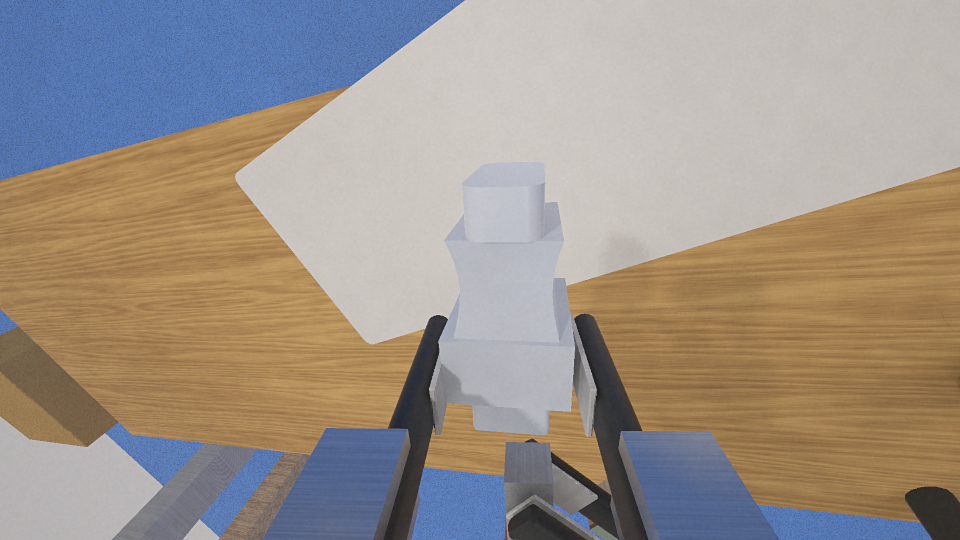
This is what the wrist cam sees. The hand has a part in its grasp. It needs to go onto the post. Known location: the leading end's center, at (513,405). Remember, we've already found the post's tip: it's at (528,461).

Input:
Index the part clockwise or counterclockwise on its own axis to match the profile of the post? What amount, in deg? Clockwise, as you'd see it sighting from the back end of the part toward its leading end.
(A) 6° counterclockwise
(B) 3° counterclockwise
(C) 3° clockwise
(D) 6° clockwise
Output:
B

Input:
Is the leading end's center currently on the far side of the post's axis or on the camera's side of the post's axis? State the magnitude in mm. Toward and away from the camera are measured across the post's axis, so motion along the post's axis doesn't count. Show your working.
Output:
Leading end at (513,405), post at (528,461)
Gap along the axis ≈ 27.1 mm
Pushed straight on, it lands at (515,456)
Its miss has a component of 5.1 px away from the camera
Scale that way ≈ 2.11 px/mm
Offset = 5.1 / 2.11 = 2.4 mm
Answer: Far side, 2.4 mm

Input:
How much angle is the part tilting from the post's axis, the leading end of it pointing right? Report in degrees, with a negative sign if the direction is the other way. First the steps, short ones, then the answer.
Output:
Leading end at (513,405)
50 mm back along its center line: (510,289)
If it were straight, that would be at (507,288)
The difference has a component of 2.9 px right
At about 3.01 px/mm, that's 2.9 / 3.01 = 1.0 mm
Its back end leans asin(1.0 / 50) = 1° that way, so its leading end points left
Answer: -1

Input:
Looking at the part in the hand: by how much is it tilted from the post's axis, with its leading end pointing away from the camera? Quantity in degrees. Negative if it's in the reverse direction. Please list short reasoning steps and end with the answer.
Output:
If it were straight, the part would be seen about 47° from end-on
It's seen about 46° from end-on
Its back end leans 47 - 46 = 1° towards the camera, so its leading end points away from the camera
Answer: 1

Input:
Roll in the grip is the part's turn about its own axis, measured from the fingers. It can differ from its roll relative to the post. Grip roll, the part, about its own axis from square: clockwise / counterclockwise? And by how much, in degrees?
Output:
Clockwise, 5°

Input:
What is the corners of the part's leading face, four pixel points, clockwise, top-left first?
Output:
(483,379), (547,383), (548,436), (472,430)

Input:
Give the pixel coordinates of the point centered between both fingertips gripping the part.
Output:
(510,331)

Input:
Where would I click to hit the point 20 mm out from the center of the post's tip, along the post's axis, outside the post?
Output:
(527,424)

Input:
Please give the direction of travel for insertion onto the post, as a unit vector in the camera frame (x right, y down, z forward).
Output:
[0.06, 0.92, 0.38]

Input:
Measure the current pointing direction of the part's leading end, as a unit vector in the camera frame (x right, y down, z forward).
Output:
[0.04, 0.92, 0.40]

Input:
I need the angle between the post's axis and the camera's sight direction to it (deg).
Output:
40°

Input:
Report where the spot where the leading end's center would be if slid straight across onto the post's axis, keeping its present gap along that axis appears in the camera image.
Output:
(526,409)
